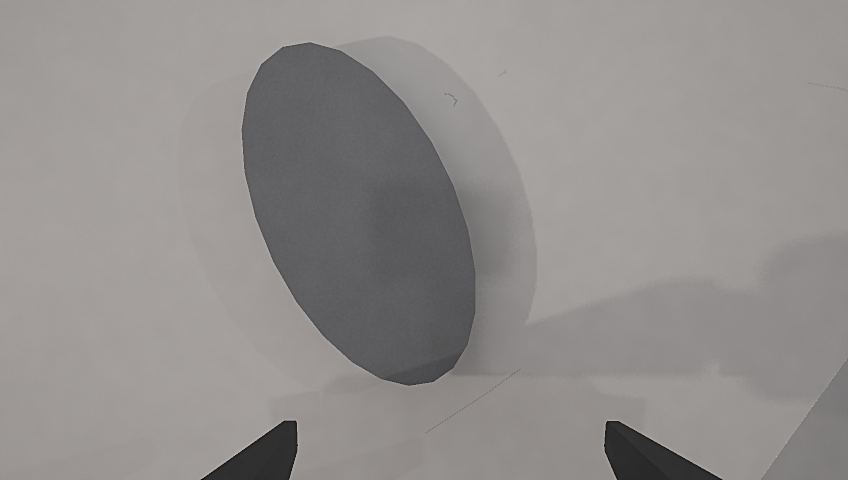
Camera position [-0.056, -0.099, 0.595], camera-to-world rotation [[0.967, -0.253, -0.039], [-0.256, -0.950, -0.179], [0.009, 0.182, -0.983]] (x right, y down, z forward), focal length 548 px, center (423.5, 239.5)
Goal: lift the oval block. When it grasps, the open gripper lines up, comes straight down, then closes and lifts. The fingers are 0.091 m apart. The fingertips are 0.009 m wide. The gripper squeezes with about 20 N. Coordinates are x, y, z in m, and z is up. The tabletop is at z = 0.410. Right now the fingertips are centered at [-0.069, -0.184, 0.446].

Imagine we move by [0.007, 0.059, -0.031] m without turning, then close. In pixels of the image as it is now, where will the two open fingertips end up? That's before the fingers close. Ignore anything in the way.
[284, 222] and [560, 223]

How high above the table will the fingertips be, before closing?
0.005 m

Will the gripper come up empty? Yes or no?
Yes
